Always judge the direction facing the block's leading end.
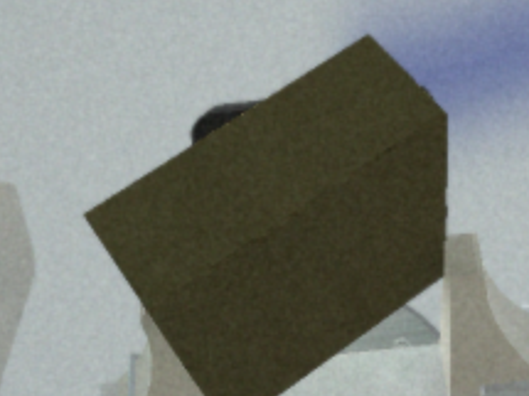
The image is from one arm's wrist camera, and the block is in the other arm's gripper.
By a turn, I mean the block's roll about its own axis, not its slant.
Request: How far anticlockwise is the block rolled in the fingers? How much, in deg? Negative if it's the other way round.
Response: 31

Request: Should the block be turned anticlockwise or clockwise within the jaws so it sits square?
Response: Clockwise
